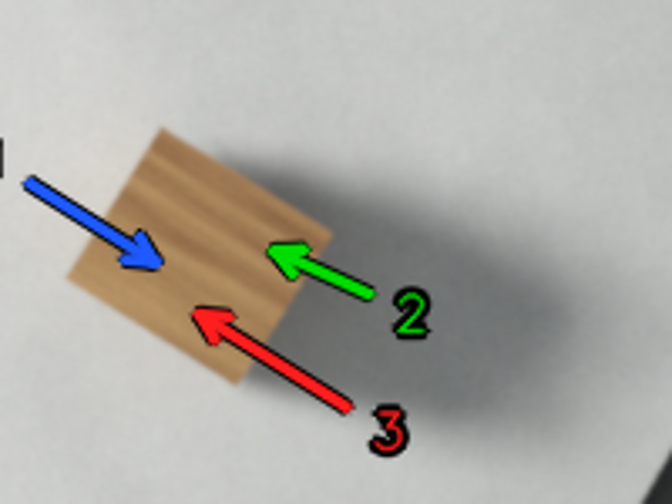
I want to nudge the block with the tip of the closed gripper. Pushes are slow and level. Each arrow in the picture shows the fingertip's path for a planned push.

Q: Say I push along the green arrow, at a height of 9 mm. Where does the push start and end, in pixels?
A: From (369, 294) to (274, 250)

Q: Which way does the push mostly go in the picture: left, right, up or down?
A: left

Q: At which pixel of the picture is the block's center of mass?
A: (200, 259)

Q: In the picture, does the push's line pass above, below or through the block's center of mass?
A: Above it

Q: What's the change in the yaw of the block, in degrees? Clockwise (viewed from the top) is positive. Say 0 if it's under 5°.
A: -22
